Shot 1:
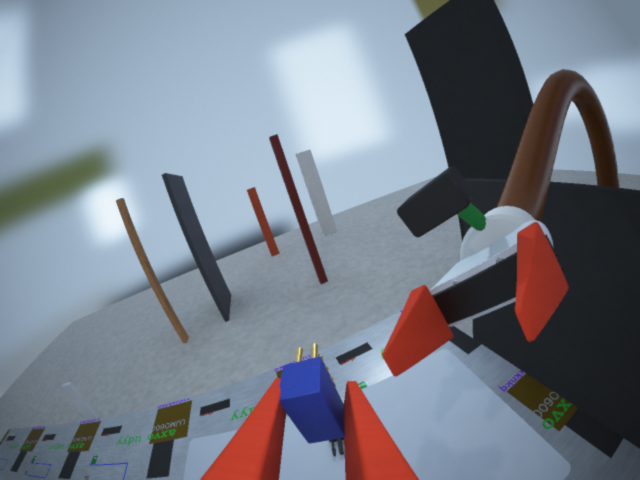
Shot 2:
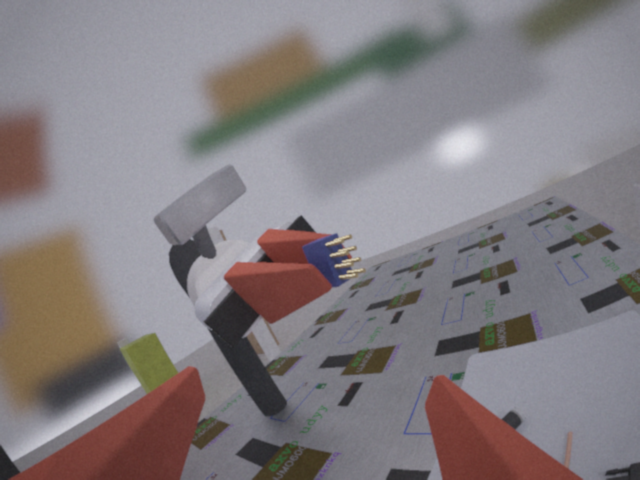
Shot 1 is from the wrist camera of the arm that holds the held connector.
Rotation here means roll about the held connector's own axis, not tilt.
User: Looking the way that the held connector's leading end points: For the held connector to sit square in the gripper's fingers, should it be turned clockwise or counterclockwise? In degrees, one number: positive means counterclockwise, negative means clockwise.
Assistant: -22
